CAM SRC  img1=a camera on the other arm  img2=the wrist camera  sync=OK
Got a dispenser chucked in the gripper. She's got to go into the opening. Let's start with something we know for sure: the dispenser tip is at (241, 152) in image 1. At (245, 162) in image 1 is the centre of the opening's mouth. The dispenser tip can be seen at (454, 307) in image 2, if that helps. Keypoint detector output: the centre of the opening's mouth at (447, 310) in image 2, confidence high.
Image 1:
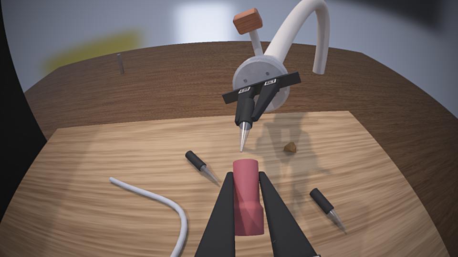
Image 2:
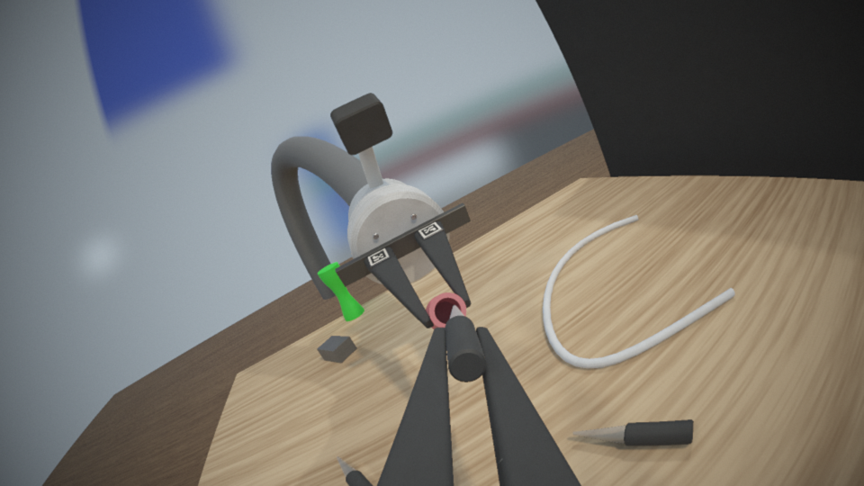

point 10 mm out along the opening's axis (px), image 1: (245, 151)
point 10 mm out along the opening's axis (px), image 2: (448, 310)
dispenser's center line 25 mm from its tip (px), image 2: (458, 323)
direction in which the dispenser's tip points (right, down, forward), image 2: [0.00, -0.13, 0.99]
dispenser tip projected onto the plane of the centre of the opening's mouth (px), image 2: (453, 308)
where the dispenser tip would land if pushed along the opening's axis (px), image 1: (241, 162)
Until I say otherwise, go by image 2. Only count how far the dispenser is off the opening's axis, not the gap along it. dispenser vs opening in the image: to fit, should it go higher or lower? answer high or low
low
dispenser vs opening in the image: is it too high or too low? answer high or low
high
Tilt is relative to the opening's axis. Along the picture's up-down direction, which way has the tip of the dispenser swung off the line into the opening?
Upward
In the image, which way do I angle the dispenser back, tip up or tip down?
Tip down
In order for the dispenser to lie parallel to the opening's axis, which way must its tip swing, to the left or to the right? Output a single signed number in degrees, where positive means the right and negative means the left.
-0.2
